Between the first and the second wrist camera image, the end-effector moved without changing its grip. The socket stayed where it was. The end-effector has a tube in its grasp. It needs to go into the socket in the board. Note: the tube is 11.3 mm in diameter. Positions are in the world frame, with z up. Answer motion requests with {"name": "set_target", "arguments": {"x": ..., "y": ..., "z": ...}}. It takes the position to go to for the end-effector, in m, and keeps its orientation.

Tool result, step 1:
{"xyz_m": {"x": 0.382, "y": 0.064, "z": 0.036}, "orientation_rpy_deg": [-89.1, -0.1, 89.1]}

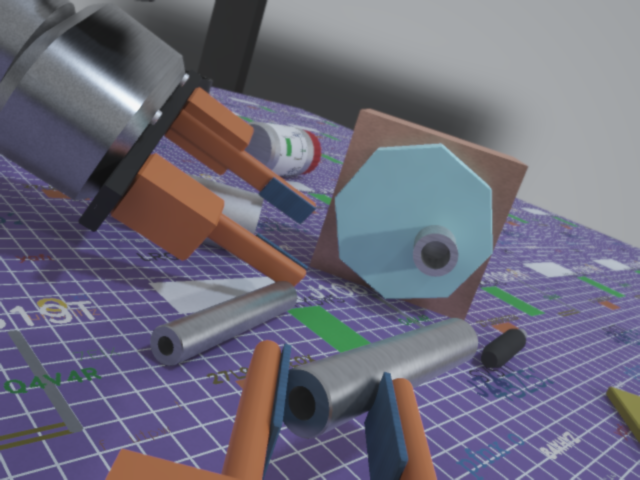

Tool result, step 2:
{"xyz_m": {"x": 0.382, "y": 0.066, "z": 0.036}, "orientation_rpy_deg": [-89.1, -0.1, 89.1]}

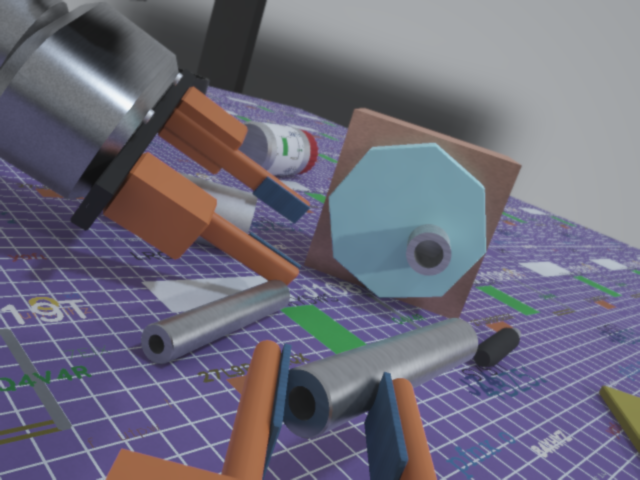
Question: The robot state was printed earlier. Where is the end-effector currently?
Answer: {"x": 0.382, "y": 0.066, "z": 0.036}
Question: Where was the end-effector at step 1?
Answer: {"x": 0.382, "y": 0.064, "z": 0.036}
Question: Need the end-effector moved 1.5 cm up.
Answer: {"name": "set_target", "arguments": {"x": 0.382, "y": 0.066, "z": 0.051}}
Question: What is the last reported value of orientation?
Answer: [-89.1, -0.1, 89.1]
